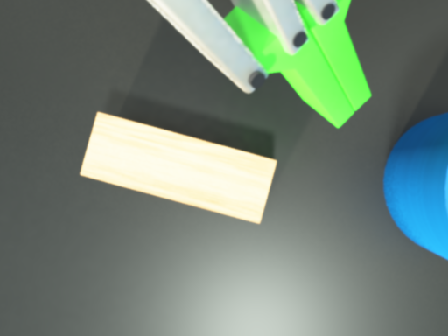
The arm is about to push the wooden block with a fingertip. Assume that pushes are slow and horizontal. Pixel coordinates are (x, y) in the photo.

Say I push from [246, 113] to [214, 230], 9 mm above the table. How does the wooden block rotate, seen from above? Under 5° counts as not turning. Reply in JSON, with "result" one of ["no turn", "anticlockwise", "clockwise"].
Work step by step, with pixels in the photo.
In the photo, it goes mostly down.
The center of mass is at [183, 167].
The push's line passes right of the center of mass.
Pushing down, right of the center of mass, turns it clockwise.
Answer: {"result": "clockwise"}
